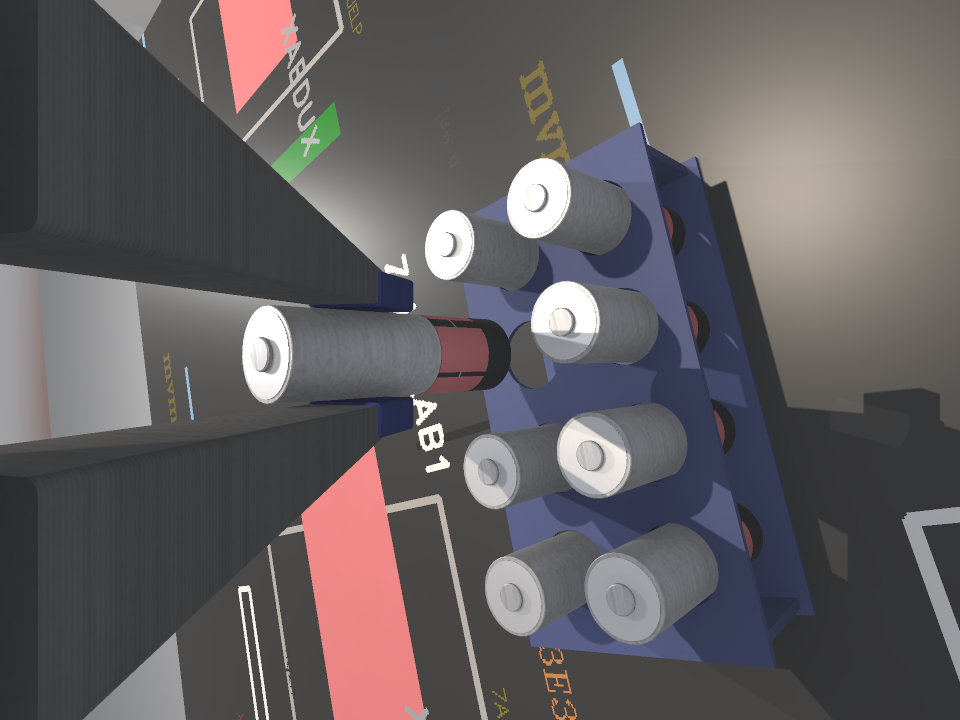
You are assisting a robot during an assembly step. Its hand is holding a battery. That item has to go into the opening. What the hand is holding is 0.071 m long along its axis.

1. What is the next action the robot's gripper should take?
It's lined up and straight, so slide it straight in.

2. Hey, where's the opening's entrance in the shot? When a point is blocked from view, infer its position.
(531, 354)

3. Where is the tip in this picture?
(484, 354)

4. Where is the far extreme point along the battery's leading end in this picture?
(459, 354)

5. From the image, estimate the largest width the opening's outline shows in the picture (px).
68 px

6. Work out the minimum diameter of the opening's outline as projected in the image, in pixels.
55 px

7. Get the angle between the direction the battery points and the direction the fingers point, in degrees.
25°

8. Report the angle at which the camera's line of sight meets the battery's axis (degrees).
41°

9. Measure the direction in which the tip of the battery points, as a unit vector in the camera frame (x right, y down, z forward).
[0.67, 0.00, 0.75]

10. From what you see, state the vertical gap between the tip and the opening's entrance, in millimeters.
23.4 mm

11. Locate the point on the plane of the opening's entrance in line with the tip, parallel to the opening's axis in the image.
(531, 354)

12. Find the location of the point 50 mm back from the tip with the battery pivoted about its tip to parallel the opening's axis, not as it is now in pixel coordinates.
(344, 354)
